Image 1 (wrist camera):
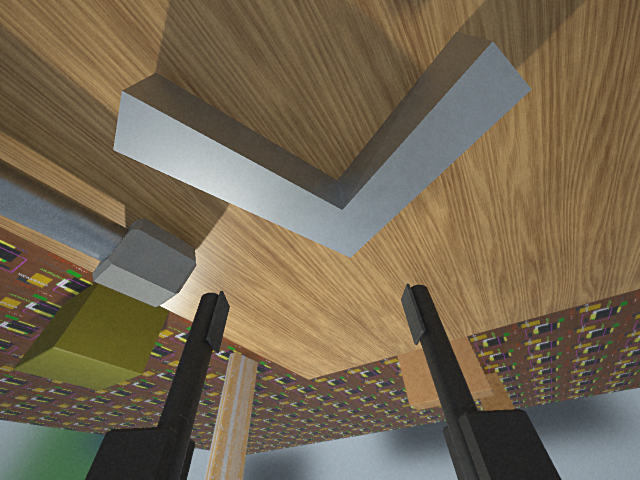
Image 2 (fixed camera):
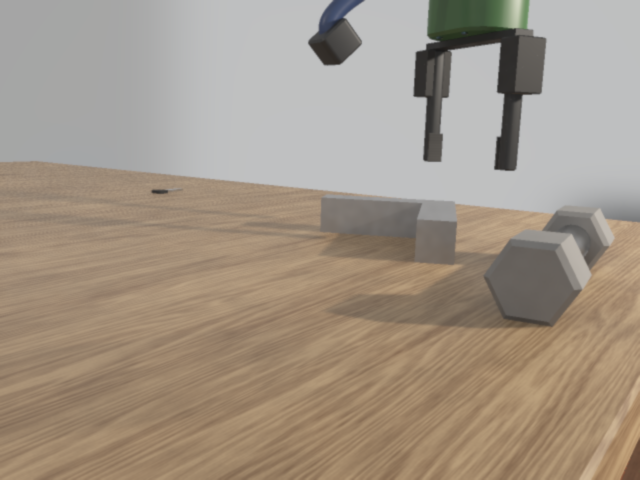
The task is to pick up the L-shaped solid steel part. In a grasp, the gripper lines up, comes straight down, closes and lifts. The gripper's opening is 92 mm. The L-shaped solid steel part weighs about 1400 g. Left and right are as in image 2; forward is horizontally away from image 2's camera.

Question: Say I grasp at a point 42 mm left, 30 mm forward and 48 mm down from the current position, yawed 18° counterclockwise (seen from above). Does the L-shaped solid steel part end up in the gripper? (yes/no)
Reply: no
